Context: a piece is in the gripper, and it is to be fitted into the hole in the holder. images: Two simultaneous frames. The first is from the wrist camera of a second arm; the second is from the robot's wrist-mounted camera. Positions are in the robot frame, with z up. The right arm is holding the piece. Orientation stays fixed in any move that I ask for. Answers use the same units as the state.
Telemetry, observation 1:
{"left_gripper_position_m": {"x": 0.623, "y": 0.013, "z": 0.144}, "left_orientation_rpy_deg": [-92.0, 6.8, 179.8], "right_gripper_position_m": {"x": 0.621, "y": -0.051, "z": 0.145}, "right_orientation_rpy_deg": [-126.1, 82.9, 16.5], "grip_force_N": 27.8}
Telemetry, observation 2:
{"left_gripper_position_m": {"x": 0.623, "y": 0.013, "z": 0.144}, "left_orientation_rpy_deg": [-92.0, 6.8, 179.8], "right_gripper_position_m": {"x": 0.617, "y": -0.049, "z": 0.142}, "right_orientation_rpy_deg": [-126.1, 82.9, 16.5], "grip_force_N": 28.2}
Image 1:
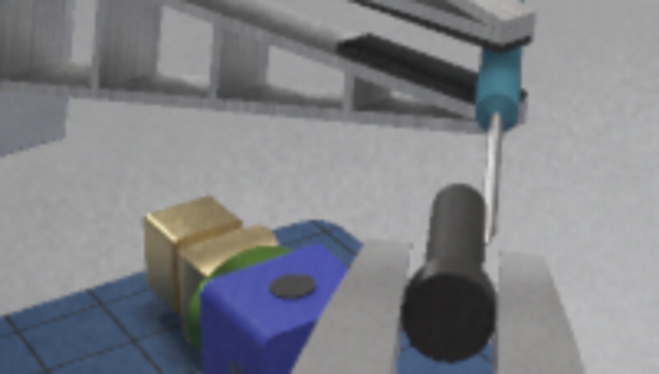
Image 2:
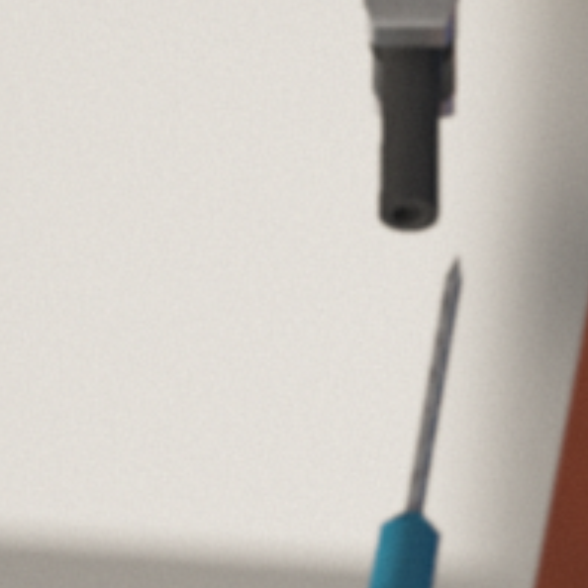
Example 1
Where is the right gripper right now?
{"x": 0.617, "y": -0.049, "z": 0.142}
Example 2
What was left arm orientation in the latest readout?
[-92.0, 6.8, 179.8]
